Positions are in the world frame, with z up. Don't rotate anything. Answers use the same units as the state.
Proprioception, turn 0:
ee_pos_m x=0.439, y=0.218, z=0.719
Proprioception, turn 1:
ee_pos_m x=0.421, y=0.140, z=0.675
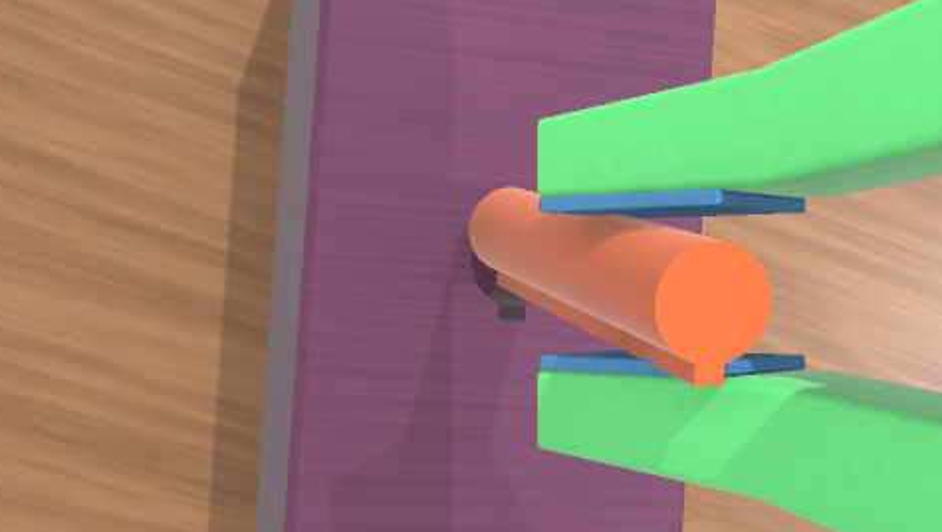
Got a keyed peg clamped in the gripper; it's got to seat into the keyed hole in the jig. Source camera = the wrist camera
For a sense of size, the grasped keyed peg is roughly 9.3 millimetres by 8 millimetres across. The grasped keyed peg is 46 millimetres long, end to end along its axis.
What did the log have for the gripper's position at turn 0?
x=0.439, y=0.218, z=0.719
